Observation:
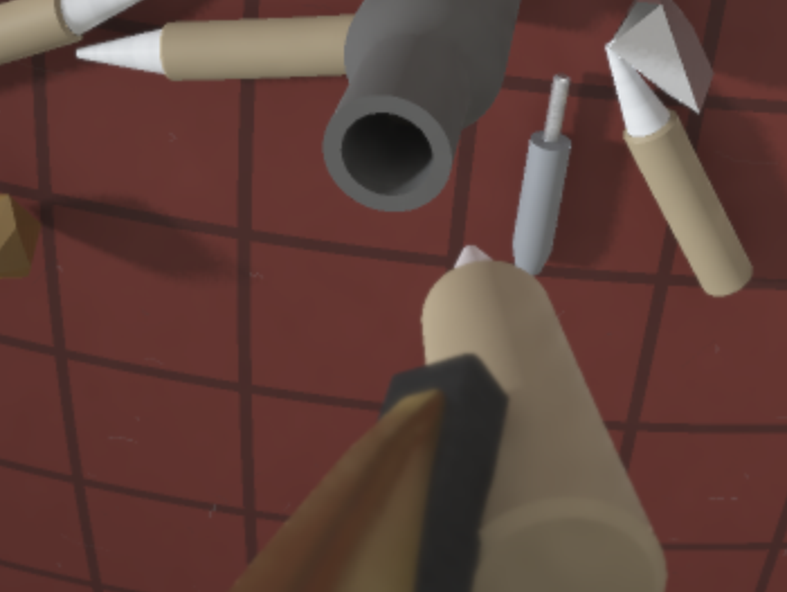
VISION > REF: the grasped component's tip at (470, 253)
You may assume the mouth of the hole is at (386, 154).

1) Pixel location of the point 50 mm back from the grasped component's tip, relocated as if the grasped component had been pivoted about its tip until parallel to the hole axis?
(419, 525)
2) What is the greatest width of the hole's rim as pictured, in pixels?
94 px
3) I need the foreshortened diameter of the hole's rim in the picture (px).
80 px
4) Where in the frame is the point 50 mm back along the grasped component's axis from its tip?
(514, 422)
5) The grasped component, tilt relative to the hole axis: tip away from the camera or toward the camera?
away
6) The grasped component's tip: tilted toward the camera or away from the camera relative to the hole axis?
away
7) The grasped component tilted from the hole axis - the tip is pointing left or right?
left
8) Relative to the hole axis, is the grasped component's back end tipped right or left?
right
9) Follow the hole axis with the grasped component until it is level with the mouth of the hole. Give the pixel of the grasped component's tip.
(483, 190)
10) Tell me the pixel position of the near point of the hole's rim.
(397, 115)
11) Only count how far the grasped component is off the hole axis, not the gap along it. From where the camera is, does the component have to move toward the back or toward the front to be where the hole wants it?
front
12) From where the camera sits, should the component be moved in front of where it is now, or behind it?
in front
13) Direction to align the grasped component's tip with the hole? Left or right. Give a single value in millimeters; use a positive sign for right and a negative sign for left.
-14.1
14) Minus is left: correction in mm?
-14.1 mm
